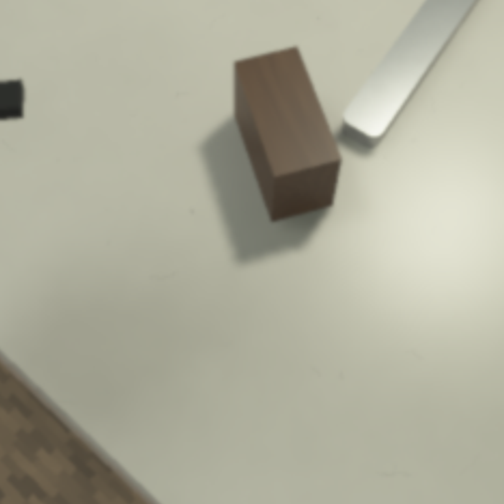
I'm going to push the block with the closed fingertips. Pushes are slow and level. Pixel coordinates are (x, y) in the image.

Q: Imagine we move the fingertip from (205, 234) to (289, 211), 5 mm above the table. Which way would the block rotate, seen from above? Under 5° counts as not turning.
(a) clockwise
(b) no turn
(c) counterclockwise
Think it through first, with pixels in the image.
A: In the image, it goes mostly right.
The center of mass is at (284, 135). Projected to the push's height, it's at (282, 154).
The push's line passes below the center of mass.
Pushing right, below the center of mass, turns it counterclockwise.
Answer: c
